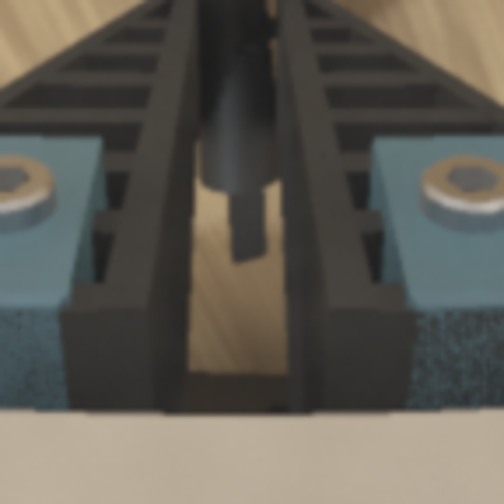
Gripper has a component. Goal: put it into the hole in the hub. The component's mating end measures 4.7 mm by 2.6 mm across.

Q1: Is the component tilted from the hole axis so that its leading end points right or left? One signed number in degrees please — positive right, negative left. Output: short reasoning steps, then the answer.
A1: Leading end at (245, 257)
30 mm back along its center line: (233, 22)
If it were straight, that would be at (209, 28)
The difference has a component of 25.0 px right
At about 9.08 px/mm, that's 25.0 / 9.08 = 2.8 mm
Its rear end leans asin(2.8 / 30) = 5° that way, so its leading end points left
Answer: -5
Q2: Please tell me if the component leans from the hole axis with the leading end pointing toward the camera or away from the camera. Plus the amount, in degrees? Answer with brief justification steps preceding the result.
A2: If it were straight, the component would be seen about 57° from end-on
It's seen about 59° from end-on
Its rear end leans 59 - 57 = 2° away from the camera, so its leading end points toward the camera
Answer: Toward, 2 degrees
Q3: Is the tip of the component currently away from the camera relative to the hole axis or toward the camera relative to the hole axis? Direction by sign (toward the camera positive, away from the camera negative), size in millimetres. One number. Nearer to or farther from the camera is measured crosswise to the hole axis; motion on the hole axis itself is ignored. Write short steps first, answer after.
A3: Leading end at (245, 257), hole at (282, 411)
Gap along the axis ≈ 23.4 mm
Pushed straight in, it lands at (268, 402)
Its miss has a component of 11.9 px away from the camera
Scale that way ≈ 4.88 px/mm
Offset = 11.9 / 4.88 = 2.4 mm
Answer: -2.4
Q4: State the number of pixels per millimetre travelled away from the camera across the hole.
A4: 4.9
